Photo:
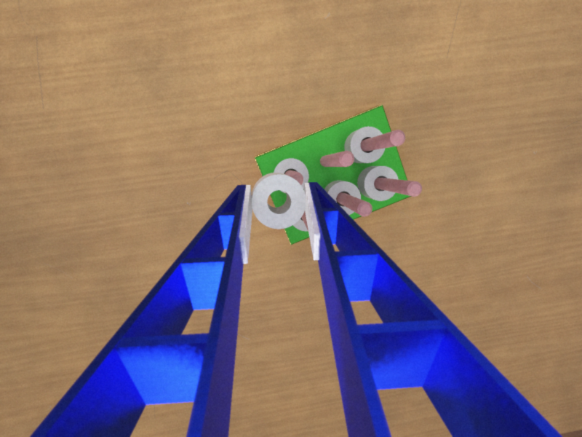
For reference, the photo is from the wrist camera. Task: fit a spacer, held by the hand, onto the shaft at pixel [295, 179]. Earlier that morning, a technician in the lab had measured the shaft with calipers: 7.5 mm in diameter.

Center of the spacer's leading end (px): [276, 196]
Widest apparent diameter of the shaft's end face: 10 px
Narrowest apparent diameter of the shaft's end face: 10 px
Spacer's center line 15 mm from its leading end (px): [278, 201]
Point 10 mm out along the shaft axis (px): [297, 180]
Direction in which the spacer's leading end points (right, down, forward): [-0.12, -0.19, 0.97]
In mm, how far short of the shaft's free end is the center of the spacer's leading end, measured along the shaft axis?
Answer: Hard to tell from nearly end-on: roughly 0 to 14 mm. A look from the side would settle it.
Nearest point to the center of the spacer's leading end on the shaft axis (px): [296, 179]
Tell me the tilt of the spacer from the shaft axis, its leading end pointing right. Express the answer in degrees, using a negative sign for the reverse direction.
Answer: -4
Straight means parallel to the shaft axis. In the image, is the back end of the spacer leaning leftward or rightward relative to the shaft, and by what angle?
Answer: Rightward, 4°
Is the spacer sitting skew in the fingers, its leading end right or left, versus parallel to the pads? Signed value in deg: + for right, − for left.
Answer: -4
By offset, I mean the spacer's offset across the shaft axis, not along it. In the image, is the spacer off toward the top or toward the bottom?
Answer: Bottom
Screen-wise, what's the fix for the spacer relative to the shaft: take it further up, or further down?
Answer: Take it further up on the screen.
